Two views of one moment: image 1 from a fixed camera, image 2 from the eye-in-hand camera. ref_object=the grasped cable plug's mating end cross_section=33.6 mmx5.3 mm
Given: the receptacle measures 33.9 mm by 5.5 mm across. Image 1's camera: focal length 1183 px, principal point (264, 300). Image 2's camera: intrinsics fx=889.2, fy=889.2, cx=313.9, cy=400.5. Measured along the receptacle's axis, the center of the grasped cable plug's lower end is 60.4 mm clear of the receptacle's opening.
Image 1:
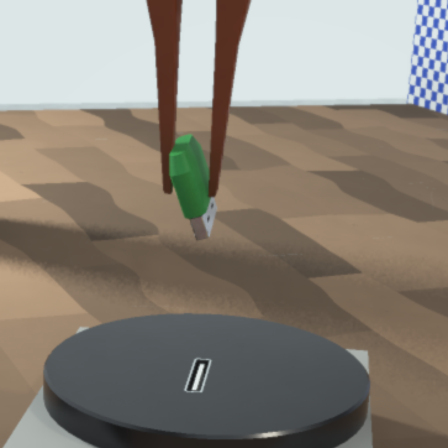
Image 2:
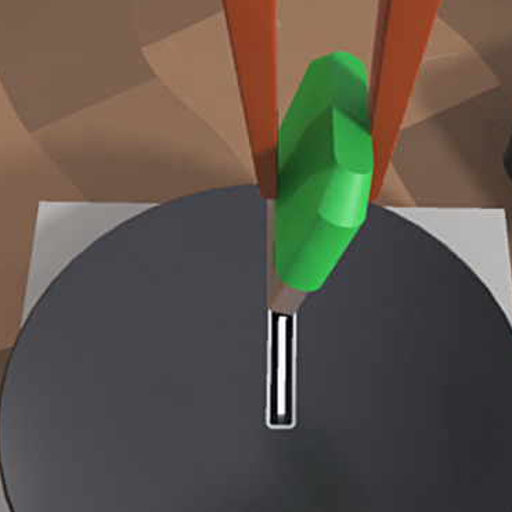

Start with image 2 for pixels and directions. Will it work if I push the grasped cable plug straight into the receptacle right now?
Not yet. Swing the grasped cable plug's top 20° to the left and 5° nearer to the camera, pivoting on its bottom. Move the grasped cable plug 5.1 mm further from the camera. Then guide it straight in.
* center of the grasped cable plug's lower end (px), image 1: (207, 223)
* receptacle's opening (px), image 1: (198, 375)
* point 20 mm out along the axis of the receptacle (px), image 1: (200, 327)
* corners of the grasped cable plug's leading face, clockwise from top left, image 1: (205, 210), (217, 207), (209, 237), (195, 241)
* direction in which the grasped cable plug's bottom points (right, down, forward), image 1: [0.28, 0.88, 0.37]
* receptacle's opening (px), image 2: (281, 362)
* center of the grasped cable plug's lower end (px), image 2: (280, 239)
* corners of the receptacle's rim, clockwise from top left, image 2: (271, 303), (293, 303), (292, 425), (269, 425)
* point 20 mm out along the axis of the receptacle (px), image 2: (281, 323)
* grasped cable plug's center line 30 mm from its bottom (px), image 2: (344, 121)
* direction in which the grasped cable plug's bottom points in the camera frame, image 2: [-0.37, 0.47, 0.80]
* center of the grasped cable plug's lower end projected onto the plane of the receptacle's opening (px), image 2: (281, 381)
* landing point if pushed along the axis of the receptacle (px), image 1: (199, 370)

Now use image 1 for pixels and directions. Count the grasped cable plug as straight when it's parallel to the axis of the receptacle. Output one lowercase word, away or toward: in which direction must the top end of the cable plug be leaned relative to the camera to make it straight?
away

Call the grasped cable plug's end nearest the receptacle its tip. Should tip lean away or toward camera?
toward
